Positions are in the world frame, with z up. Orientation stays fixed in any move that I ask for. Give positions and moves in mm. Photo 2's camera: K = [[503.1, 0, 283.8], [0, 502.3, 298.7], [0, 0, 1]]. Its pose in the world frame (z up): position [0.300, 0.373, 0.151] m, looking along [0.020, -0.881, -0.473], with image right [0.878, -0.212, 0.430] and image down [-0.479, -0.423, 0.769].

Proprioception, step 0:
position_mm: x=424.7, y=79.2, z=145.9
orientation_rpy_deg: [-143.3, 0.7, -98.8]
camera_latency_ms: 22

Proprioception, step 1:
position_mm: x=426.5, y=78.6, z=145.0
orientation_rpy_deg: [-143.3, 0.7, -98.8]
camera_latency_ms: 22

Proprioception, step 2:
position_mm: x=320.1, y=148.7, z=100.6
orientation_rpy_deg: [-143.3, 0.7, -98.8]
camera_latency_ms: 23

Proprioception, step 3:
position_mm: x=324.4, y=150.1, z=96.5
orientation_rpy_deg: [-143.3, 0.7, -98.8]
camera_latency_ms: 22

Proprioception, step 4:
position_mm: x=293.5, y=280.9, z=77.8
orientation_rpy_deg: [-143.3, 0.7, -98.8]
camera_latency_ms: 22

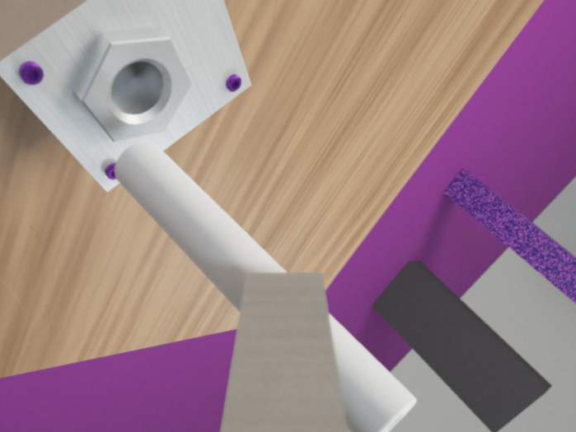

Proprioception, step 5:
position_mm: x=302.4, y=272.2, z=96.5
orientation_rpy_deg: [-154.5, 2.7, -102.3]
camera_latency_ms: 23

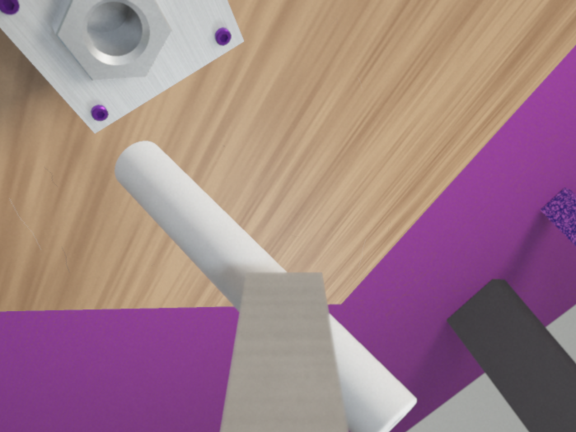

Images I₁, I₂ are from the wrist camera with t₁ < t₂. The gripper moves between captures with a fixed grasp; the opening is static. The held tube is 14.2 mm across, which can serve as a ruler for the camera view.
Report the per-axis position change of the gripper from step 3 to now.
x=-22.0, y=122.1, z=0.0
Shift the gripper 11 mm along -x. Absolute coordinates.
x=291.4, y=272.2, z=96.5
